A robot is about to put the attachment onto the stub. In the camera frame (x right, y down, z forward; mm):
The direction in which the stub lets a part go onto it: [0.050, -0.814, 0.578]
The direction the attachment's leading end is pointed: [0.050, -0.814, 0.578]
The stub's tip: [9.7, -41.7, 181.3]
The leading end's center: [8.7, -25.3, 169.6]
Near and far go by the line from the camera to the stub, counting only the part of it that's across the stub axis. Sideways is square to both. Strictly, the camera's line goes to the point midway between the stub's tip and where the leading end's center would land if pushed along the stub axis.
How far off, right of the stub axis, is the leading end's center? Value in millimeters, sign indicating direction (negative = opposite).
0
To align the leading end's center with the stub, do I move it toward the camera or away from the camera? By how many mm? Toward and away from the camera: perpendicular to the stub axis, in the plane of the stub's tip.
0 mm
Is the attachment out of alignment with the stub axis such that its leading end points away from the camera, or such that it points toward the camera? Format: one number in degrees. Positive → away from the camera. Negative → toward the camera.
0
